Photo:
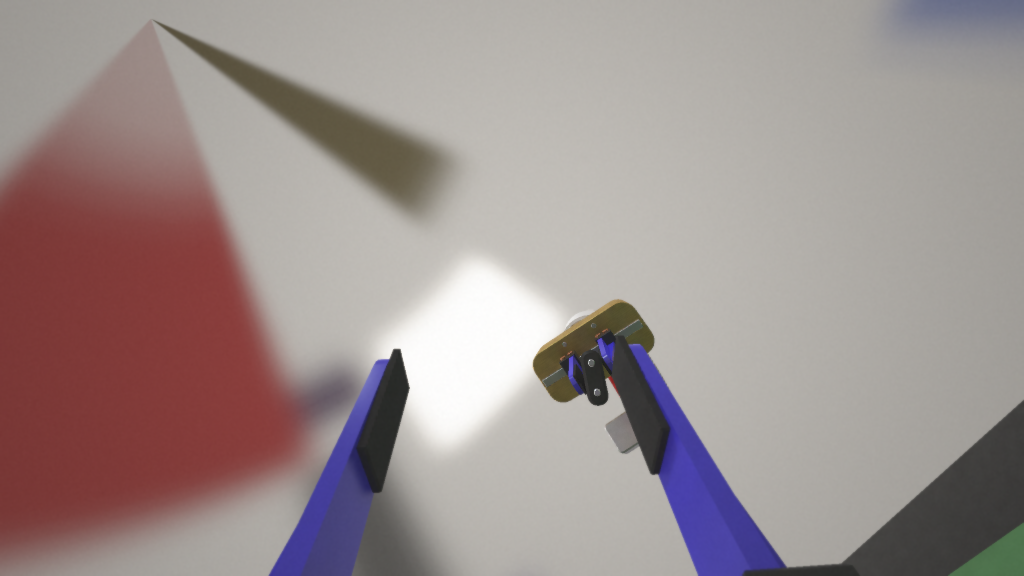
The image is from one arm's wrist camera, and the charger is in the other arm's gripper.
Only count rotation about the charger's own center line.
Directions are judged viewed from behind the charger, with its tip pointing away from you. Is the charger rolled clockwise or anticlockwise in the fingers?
anticlockwise
